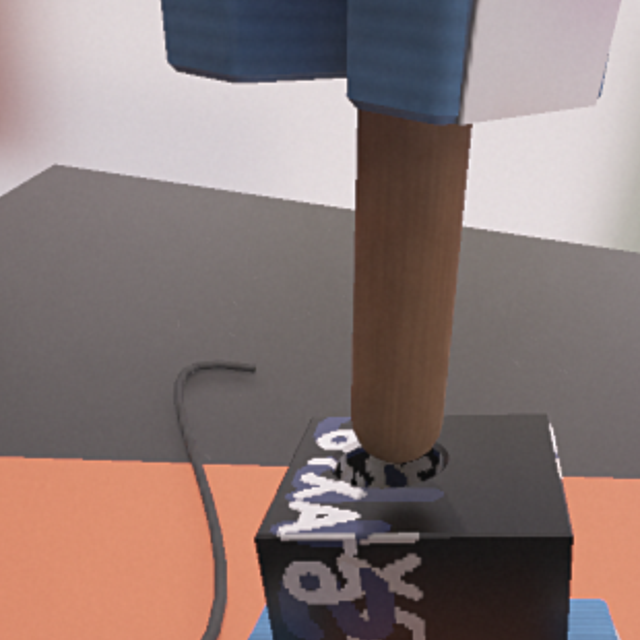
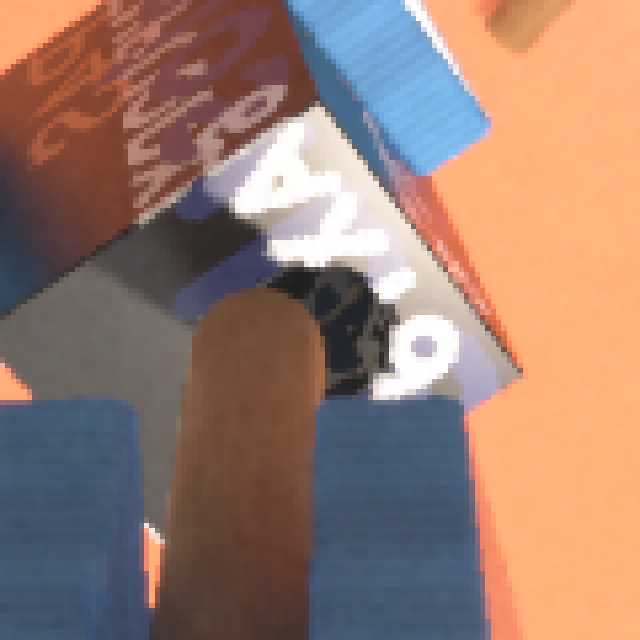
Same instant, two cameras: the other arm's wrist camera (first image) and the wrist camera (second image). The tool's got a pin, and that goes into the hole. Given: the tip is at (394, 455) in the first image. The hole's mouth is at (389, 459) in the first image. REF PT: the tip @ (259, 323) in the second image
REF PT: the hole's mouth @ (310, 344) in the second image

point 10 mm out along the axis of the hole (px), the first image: (381, 363)

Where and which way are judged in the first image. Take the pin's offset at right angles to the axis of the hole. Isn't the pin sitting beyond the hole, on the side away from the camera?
No

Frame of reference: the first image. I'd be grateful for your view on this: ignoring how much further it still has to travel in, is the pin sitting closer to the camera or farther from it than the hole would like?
closer
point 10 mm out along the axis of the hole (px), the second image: (333, 424)
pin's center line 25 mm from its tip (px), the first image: (412, 164)

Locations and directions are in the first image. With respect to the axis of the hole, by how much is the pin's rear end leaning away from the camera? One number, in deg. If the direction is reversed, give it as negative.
-5.7
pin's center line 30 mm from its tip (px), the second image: (236, 619)
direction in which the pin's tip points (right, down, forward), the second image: [0.06, -0.40, 0.91]

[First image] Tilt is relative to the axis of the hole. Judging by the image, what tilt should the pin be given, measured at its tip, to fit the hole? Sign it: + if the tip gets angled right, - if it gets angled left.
6.5°

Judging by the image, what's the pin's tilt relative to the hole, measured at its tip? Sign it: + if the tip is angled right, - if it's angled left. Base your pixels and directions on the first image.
-6.5°
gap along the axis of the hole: 2.7 mm

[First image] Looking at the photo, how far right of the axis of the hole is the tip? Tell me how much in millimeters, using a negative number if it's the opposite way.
0.6
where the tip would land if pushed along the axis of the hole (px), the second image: (254, 303)
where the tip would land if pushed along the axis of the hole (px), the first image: (396, 481)

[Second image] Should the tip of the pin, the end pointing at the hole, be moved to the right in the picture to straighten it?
No

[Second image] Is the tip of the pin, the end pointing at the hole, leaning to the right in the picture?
Yes

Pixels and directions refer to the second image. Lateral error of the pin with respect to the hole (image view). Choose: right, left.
Left
